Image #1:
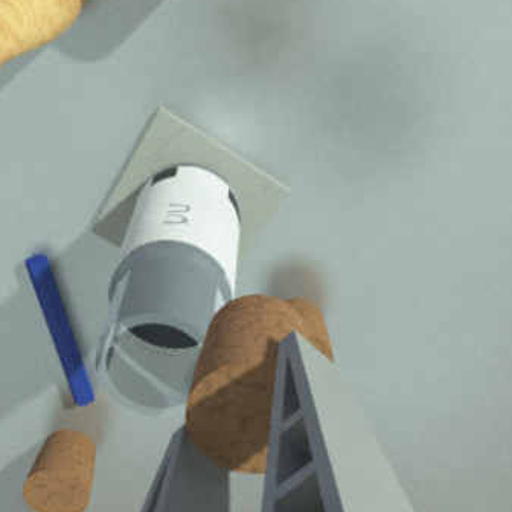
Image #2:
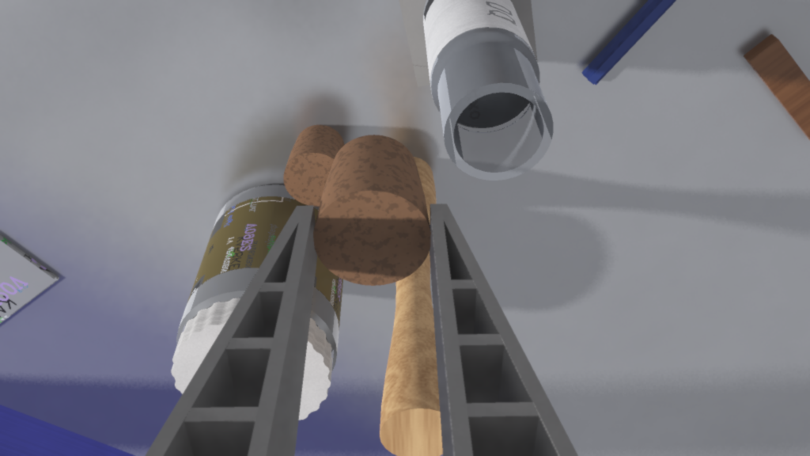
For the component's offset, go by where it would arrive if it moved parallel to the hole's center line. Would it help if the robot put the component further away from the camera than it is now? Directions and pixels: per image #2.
Yes

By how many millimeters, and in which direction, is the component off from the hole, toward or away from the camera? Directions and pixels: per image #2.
6.4 mm toward the camera

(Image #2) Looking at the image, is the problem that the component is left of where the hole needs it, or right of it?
It's left of it.

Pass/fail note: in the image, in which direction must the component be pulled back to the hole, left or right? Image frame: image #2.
Right
